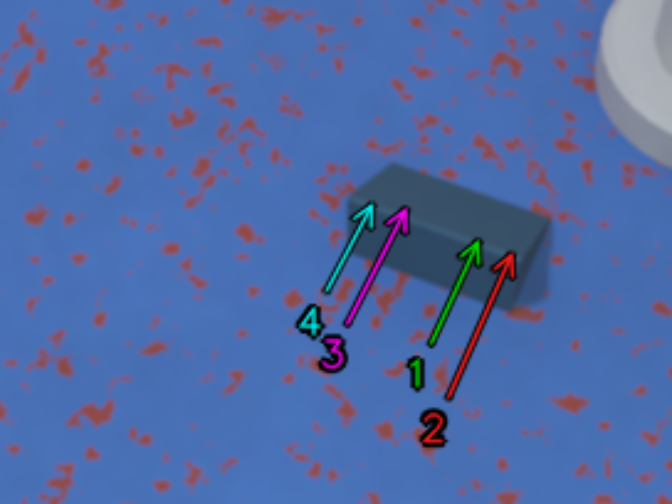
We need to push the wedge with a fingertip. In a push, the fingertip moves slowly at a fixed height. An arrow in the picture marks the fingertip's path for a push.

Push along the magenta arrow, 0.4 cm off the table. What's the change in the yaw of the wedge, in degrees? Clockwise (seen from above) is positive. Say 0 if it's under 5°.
48
